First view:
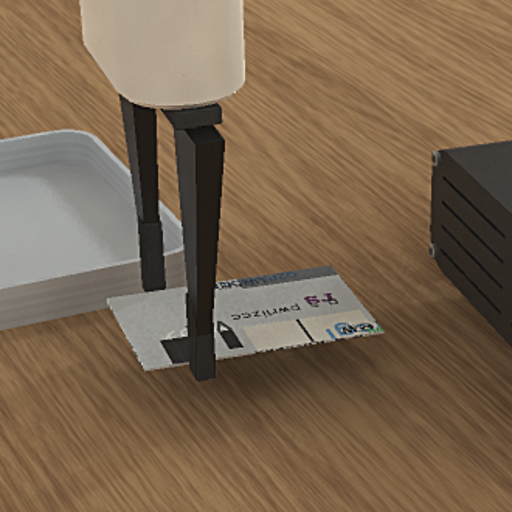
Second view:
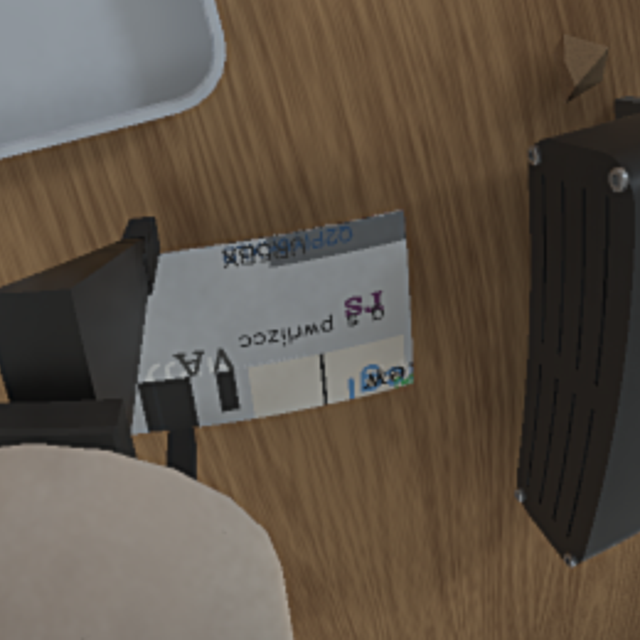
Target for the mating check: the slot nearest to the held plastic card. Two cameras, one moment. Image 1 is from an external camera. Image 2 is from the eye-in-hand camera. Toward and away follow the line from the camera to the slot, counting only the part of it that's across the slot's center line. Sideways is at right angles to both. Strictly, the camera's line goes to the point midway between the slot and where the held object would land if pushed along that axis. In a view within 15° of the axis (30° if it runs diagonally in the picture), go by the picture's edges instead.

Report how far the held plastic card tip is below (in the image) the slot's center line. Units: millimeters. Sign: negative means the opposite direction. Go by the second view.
-0.1

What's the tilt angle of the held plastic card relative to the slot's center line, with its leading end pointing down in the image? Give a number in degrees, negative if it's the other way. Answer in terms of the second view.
0
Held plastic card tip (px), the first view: (356, 298)
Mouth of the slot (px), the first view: (469, 280)
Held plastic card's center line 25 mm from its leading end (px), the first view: (290, 308)
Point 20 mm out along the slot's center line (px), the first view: (418, 288)
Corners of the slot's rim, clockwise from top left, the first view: (441, 248), (500, 310), (499, 314), (441, 252)
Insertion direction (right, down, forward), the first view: [0.96, -0.13, 0.26]
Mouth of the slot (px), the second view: (544, 263)
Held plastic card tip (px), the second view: (409, 301)
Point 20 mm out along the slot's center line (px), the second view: (486, 281)
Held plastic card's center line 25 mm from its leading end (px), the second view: (321, 322)
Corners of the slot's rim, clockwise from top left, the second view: (541, 176), (544, 177), (543, 341), (541, 339)
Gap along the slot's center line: 44.0 mm
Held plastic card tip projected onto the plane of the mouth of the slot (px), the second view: (544, 262)
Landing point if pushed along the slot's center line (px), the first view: (469, 280)
